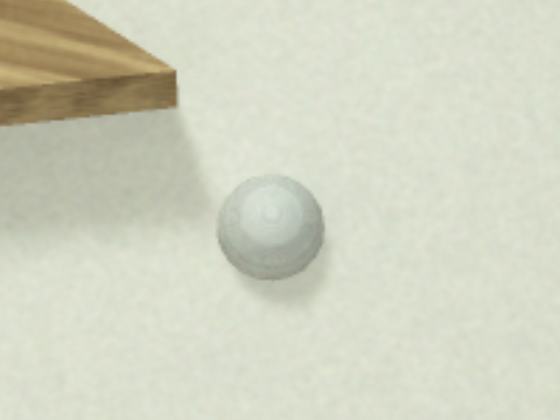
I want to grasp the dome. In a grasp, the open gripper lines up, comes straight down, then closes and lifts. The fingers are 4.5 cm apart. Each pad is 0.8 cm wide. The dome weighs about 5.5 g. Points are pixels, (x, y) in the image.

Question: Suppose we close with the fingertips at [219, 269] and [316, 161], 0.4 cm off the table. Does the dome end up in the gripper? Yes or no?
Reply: Yes
